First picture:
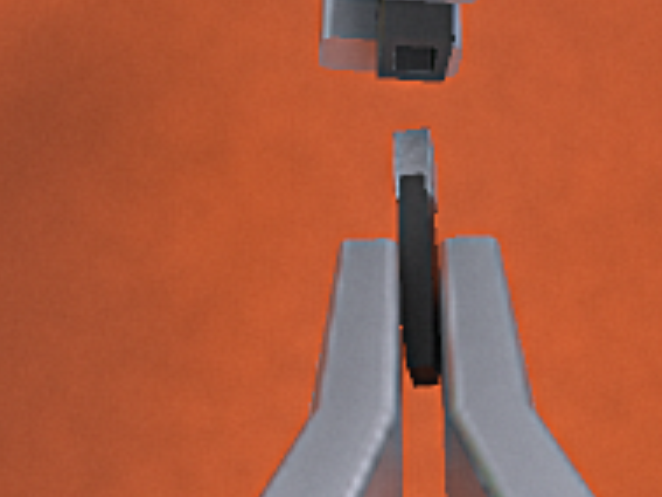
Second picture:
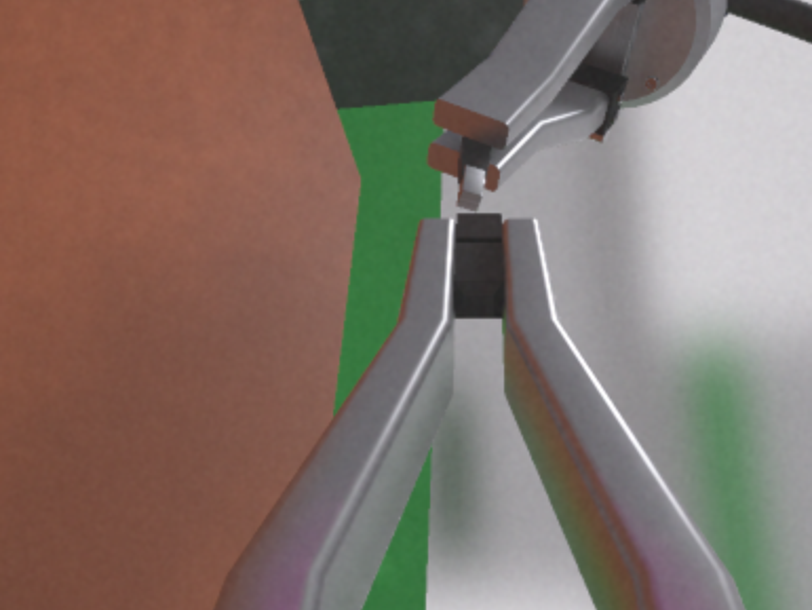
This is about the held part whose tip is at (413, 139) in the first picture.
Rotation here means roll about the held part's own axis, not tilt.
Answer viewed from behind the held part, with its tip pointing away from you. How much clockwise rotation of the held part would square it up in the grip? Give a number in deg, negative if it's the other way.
9

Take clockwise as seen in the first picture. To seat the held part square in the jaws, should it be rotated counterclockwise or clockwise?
clockwise
